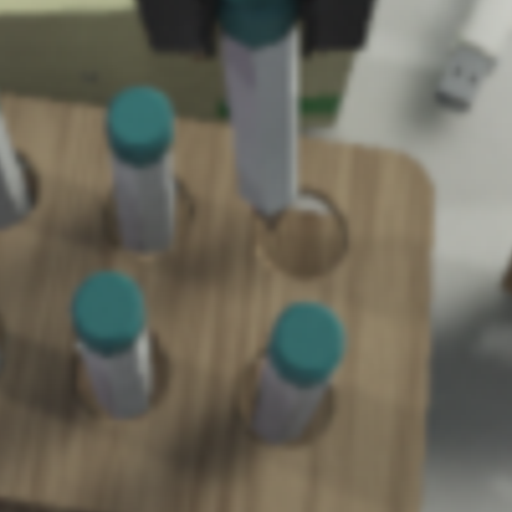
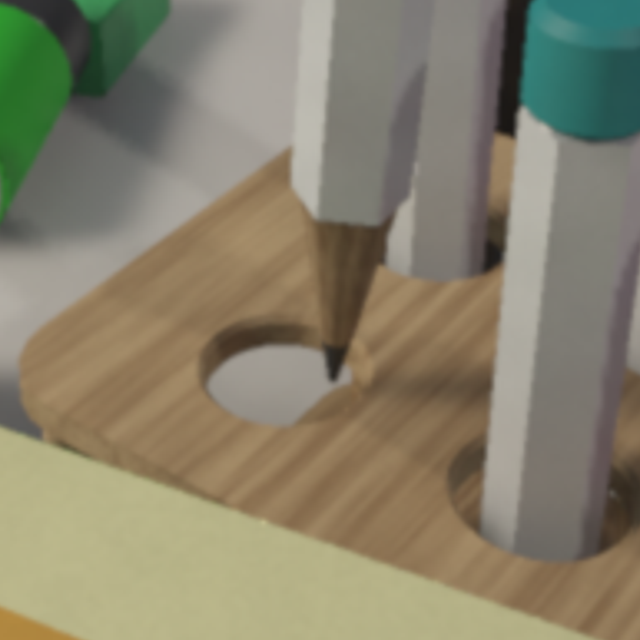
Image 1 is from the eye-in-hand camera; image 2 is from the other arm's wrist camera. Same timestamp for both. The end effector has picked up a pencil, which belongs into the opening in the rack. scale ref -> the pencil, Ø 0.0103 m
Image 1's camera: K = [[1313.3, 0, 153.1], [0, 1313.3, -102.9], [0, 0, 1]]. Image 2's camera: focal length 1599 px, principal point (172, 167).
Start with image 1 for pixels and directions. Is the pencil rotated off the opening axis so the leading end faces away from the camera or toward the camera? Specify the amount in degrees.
Toward, 2 deg
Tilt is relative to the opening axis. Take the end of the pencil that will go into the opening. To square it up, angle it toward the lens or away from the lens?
Away from the lens
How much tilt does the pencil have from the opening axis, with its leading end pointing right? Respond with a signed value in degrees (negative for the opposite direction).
5
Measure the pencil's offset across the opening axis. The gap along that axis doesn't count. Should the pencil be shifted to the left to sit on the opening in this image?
No
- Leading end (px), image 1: (271, 230)
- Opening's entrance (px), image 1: (301, 233)
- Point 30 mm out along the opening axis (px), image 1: (316, 180)
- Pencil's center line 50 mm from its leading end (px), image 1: (264, 117)
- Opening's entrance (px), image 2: (284, 366)
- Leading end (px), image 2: (332, 379)
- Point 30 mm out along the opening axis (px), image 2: (285, 97)
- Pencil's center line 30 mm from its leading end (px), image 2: (357, 121)
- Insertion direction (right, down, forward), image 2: [0.03, 0.84, 0.54]
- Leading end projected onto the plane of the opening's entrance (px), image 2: (332, 385)
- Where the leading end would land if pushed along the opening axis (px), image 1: (271, 231)
